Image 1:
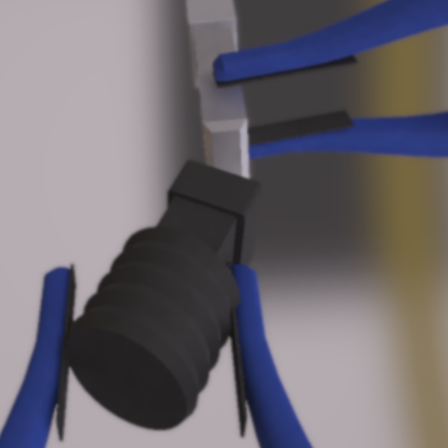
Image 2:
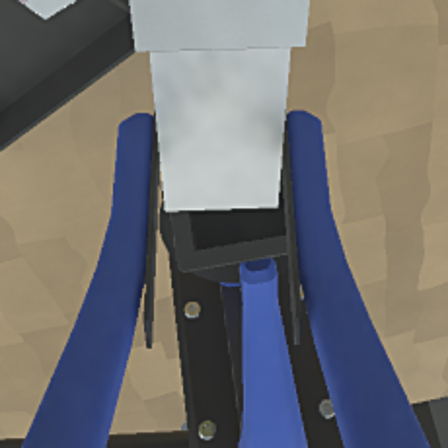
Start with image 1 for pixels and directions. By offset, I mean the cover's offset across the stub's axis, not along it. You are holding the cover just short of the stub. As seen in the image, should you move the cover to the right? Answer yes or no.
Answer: Yes
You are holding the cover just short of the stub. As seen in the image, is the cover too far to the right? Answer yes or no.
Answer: No
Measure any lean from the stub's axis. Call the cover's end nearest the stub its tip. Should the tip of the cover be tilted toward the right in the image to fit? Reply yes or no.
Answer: no
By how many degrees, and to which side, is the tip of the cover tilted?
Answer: 27° to the right
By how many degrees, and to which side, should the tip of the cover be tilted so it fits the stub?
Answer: 27° to the left
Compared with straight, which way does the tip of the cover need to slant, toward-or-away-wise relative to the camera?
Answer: Away from the camera
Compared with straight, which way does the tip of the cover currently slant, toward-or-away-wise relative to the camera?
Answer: Toward the camera
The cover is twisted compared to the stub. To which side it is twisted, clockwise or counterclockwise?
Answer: Clockwise
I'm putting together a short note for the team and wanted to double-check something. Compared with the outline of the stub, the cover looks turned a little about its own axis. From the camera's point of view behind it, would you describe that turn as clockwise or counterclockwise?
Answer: Clockwise
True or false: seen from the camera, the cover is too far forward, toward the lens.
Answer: False
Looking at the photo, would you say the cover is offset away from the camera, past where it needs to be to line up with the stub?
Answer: Yes
